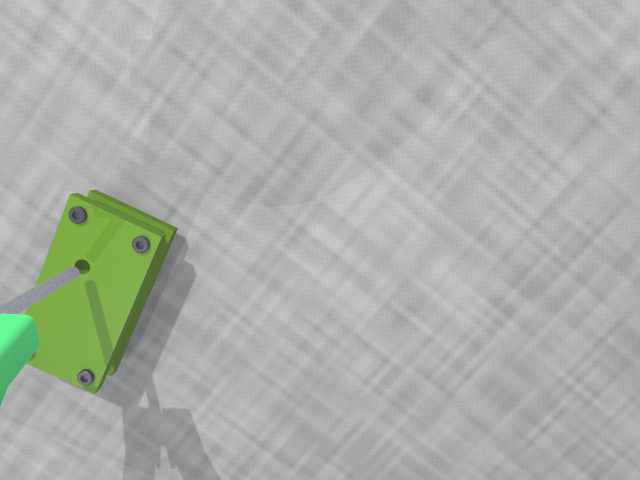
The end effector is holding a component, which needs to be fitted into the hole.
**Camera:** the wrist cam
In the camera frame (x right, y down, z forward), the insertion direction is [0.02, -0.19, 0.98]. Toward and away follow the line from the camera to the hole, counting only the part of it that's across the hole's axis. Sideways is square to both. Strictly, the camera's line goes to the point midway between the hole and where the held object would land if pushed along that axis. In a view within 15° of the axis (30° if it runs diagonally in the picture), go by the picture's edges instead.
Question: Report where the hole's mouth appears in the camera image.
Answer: (82, 266)

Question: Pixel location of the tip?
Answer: (74, 272)

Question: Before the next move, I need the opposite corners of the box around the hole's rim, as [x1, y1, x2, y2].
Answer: [74, 259, 90, 274]

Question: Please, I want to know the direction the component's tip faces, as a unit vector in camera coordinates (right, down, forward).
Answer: [0.02, -0.23, 0.97]

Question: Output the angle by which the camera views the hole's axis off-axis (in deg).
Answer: 31°

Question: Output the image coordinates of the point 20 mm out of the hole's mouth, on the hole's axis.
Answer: (50, 282)

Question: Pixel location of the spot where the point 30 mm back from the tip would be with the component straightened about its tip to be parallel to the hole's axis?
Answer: (18, 299)

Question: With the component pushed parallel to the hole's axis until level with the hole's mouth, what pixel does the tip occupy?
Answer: (85, 266)

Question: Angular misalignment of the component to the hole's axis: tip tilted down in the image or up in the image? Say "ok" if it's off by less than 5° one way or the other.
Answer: ok

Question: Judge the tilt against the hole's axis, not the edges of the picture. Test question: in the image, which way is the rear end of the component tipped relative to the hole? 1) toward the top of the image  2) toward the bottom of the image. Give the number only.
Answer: 2

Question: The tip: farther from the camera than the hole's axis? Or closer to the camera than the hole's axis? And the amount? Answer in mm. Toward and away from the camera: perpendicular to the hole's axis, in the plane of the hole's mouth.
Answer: closer, 1.1 mm

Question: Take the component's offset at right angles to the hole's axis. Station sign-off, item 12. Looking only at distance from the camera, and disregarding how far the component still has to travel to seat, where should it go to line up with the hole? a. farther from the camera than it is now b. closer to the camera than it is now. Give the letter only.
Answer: a
